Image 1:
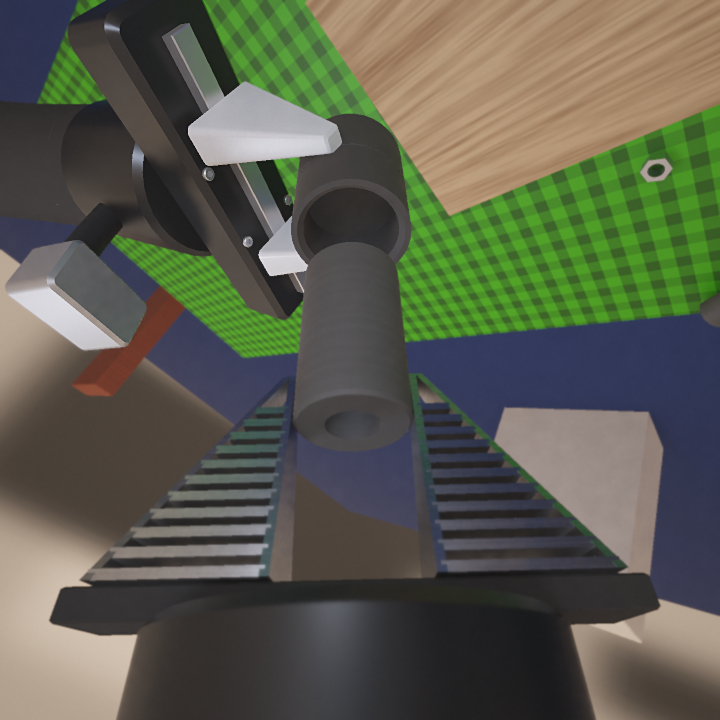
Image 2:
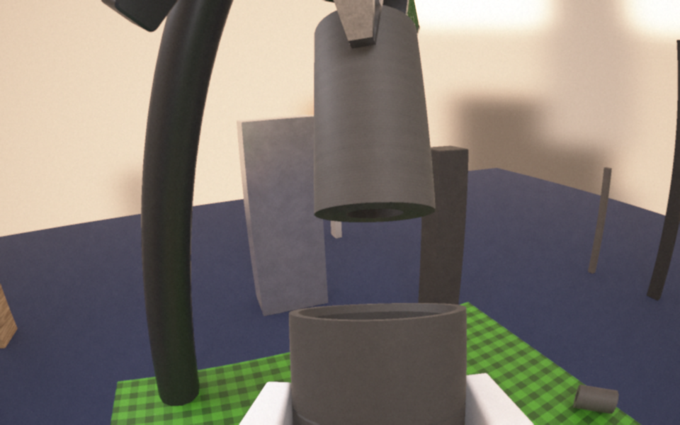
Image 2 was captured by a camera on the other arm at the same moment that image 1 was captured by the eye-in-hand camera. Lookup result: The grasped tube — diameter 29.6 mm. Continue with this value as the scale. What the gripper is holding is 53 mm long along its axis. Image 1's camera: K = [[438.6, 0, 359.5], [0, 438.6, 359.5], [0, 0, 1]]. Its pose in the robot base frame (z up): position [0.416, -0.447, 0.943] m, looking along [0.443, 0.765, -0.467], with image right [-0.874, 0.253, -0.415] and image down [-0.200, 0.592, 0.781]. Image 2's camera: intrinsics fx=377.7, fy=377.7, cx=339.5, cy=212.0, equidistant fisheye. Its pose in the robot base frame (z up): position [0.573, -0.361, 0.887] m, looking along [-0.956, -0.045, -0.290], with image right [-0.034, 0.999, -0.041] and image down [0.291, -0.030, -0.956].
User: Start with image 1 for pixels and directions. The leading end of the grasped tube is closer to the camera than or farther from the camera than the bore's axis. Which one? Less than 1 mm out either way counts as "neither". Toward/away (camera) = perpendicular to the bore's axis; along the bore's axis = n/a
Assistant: neither
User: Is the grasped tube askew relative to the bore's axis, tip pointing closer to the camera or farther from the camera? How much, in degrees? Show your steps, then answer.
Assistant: If it were straight, the grasped tube would be seen about 42° from end-on
It's seen about 42° from end-on
Its back end leans 42 - 42 = 0°
Final answer: 0 degrees
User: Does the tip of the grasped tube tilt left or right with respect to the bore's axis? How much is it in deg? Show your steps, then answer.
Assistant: Tip at [351, 280]
50 mm back along its center line: [353, 416]
If it were straight, that would be at [353, 416]
The difference has a component of 0.0 px left
At about 4.03 px/mm, that's 0.0 / 4.03 = 0.0 mm
Its back end leans asin(0.0 / 50) = 0° that way
Final answer: 0 degrees
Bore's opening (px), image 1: [351, 235]
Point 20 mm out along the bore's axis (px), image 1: [351, 273]
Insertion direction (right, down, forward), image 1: [-0.02, -0.79, 0.62]
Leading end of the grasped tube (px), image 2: [374, 213]
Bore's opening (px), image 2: [377, 310]
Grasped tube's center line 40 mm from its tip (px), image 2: [367, 69]
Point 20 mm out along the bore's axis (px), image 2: [375, 227]
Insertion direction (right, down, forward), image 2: [0.02, 0.99, -0.17]
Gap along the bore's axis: 23.4 mm
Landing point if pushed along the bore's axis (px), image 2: [377, 310]
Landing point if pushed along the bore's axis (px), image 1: [351, 235]
